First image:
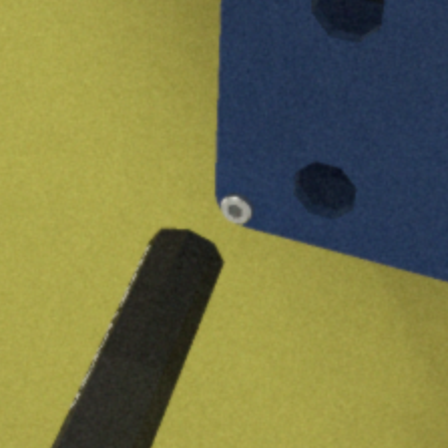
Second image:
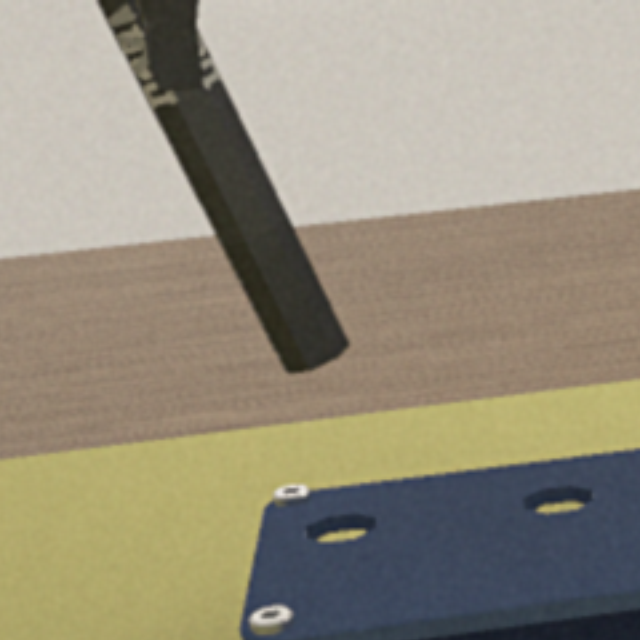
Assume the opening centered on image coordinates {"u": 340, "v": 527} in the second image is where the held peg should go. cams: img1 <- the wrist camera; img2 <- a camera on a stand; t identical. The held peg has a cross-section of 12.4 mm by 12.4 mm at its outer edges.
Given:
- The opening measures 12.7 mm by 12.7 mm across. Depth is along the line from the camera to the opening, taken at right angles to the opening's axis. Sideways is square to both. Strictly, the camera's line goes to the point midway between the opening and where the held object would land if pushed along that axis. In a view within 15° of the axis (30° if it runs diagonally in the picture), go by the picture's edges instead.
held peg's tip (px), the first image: (187, 250)
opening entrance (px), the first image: (324, 191)
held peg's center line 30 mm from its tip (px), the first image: (120, 405)
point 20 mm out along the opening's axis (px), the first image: (291, 250)
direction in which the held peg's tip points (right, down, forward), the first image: [0.17, -0.75, 0.64]
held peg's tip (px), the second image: (317, 357)
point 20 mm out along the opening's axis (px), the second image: (320, 421)
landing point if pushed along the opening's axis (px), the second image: (342, 496)
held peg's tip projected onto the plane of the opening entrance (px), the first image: (245, 170)
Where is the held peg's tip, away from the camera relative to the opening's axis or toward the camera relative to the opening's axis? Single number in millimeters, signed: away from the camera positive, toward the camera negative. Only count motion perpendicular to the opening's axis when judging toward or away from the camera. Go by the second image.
16
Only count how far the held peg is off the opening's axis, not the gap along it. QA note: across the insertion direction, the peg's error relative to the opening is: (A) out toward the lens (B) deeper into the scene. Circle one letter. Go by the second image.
B
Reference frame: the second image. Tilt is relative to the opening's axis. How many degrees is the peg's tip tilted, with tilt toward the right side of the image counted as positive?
15.3°
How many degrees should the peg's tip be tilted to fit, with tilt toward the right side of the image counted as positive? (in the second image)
-15.3°
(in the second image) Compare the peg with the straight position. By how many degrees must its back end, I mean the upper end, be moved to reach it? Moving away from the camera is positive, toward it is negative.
+3.2°
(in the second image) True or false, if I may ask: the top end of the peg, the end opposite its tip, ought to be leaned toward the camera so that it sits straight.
False
